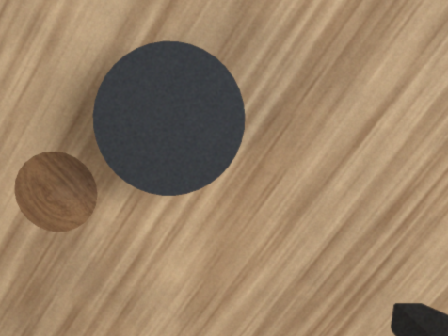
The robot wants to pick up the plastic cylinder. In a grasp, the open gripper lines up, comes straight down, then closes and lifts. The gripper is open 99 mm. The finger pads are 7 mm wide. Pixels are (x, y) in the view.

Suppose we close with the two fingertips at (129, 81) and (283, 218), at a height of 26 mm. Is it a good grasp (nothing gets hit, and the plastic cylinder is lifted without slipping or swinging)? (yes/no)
no
